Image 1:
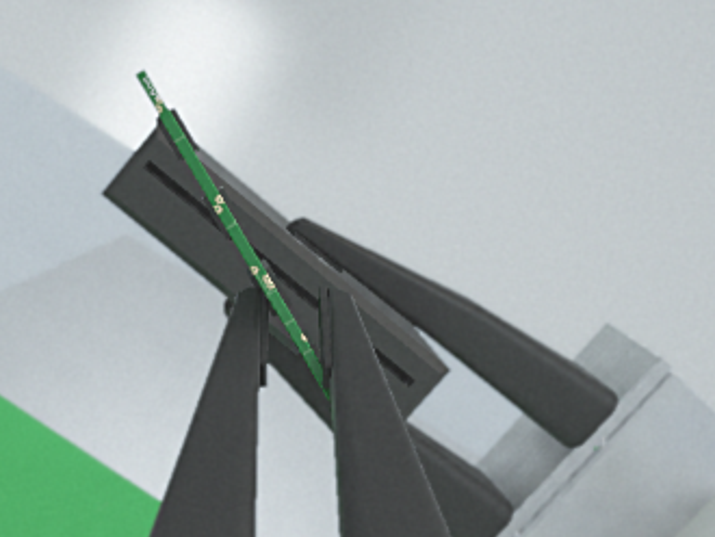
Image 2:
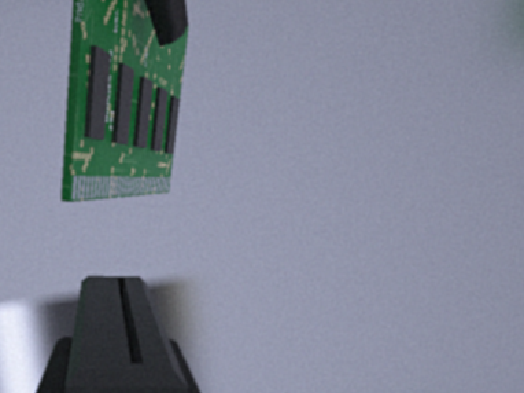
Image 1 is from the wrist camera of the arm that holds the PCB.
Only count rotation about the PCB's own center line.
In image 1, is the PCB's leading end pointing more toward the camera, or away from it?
Away
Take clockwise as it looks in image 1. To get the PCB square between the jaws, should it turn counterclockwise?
No
